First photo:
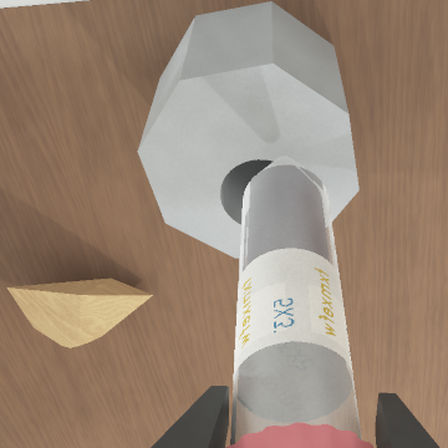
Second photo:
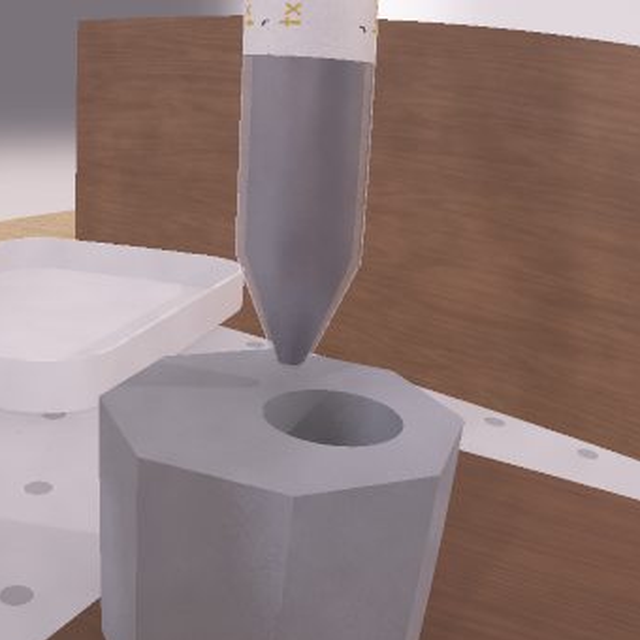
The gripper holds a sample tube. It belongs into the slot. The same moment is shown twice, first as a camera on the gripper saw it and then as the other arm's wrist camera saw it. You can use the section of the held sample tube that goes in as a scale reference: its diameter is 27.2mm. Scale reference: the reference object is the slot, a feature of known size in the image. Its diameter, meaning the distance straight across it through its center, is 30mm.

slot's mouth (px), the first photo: (261,196)
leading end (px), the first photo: (284,164)
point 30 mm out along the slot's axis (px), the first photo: (260,245)
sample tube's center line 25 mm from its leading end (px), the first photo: (286,204)
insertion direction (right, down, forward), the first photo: [-0.06, -0.66, 0.75]
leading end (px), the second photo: (290,364)
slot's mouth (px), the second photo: (333,416)
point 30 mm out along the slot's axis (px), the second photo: (347,276)
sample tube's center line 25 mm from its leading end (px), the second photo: (298,254)
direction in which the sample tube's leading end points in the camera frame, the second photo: [-0.02, 0.90, 0.43]
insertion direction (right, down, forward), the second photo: [-0.03, 0.90, 0.43]
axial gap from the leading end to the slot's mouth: 5.3 mm
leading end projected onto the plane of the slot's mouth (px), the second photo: (288,386)
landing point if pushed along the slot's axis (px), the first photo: (283,157)

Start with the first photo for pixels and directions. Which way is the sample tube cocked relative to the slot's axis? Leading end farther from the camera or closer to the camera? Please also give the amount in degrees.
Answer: 1° farther

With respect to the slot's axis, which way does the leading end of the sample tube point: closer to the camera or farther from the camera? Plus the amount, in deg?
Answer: 1° farther

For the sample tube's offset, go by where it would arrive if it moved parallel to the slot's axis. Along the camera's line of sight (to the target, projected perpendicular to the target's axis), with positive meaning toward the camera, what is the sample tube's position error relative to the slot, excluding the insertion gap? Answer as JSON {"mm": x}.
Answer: {"mm": 15.9}

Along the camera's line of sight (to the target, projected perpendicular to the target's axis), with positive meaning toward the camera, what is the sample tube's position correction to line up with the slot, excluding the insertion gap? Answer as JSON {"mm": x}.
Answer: {"mm": -15.9}
